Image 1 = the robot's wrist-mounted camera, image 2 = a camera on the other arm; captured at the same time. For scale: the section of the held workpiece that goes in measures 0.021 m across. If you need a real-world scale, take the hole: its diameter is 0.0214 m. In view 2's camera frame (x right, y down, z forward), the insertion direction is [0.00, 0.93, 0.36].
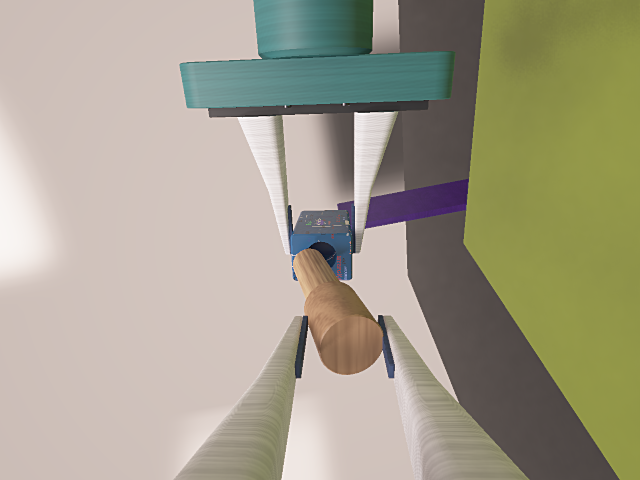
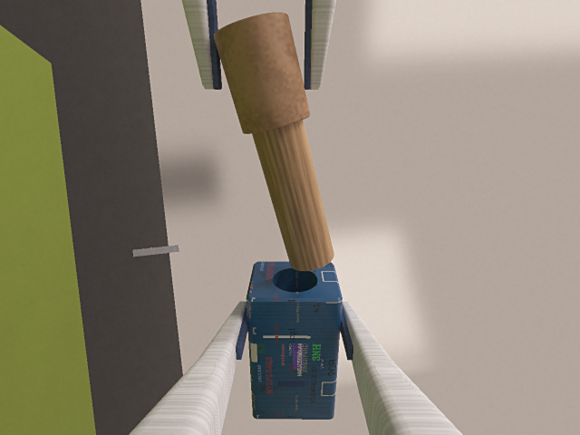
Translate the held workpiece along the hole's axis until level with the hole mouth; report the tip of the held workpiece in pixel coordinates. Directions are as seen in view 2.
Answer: [311, 278]

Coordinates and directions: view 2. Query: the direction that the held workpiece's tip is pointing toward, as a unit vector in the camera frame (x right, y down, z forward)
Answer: [0.25, 0.90, 0.35]

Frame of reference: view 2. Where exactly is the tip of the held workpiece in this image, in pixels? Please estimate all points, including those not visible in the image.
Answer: [311, 258]

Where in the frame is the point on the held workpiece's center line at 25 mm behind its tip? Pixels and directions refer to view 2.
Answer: [299, 209]

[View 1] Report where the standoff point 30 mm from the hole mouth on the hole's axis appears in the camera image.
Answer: [319, 273]

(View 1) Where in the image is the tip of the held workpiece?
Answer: [308, 263]

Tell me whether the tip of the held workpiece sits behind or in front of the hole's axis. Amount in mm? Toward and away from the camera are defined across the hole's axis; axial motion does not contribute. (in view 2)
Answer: Behind, 1 mm

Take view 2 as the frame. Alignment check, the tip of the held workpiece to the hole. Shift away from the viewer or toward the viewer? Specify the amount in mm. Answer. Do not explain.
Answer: Toward, 1 mm

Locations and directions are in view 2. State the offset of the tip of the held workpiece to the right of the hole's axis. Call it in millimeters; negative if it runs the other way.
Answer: 8

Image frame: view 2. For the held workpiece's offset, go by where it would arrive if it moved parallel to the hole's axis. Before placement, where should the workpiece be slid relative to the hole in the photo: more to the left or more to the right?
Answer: It should be slid more to the left.

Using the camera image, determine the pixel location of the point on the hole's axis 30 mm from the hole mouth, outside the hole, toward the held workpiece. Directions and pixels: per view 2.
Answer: [295, 220]

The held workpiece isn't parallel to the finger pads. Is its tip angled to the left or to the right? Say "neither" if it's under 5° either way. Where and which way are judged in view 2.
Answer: Right

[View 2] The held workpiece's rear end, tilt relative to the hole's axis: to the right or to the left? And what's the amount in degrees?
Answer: Left, 15°

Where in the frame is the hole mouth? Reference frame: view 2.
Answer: [295, 279]

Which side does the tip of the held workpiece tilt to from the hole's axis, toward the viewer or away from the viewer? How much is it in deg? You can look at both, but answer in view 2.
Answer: Away, 1°

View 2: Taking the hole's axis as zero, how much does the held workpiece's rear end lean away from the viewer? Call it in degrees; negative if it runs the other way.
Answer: -1

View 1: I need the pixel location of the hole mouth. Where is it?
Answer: [321, 256]

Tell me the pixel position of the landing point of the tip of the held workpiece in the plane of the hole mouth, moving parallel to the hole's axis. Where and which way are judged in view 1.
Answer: [309, 258]

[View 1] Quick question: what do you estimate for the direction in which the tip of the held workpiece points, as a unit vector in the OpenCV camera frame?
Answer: [-0.21, -0.28, 0.94]
